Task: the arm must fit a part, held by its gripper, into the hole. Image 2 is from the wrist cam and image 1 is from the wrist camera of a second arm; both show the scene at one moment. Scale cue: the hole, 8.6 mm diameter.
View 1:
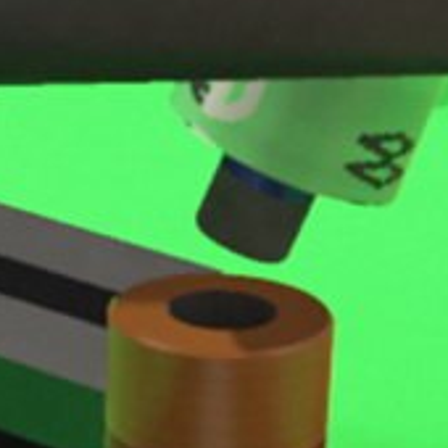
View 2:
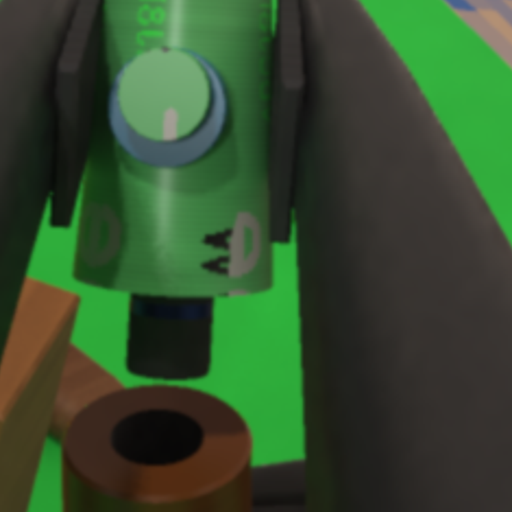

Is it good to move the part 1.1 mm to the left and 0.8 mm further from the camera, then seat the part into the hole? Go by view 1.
Not yet. Swing the part's tail end 21° to the left, pivoting on its leading end. Then make that move, and guide it straight in.

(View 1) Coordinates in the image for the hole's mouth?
(222, 309)

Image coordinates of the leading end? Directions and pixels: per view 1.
(239, 240)

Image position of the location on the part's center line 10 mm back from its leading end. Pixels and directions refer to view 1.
(293, 122)

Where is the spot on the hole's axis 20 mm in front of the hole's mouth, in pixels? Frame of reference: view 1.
(234, 55)

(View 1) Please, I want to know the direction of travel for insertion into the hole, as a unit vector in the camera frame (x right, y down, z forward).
[-0.05, 0.95, 0.32]

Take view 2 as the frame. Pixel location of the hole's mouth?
(157, 436)

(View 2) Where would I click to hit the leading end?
(167, 371)

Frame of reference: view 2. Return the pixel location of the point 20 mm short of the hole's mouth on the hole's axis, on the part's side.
(158, 235)

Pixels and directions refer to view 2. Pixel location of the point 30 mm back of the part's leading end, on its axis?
(187, 38)

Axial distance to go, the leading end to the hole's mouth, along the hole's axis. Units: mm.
6.0 mm

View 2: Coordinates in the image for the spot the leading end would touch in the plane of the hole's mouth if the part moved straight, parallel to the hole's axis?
(167, 430)

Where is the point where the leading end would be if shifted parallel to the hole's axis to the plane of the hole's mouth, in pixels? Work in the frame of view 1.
(236, 314)
